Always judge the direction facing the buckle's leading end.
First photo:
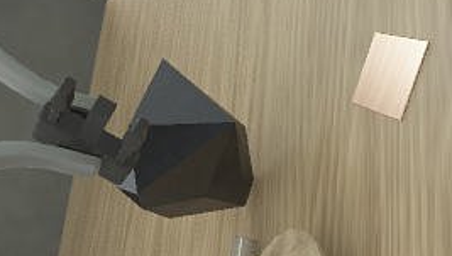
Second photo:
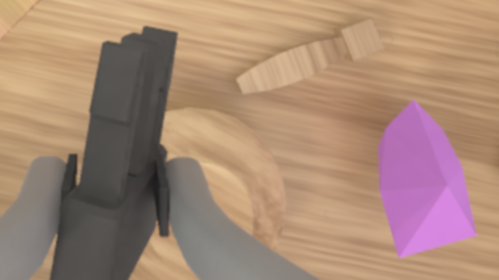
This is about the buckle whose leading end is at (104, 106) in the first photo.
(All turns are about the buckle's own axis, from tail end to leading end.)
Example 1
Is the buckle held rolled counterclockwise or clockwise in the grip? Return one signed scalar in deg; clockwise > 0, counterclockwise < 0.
16
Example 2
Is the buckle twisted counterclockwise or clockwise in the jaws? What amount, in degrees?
16° clockwise
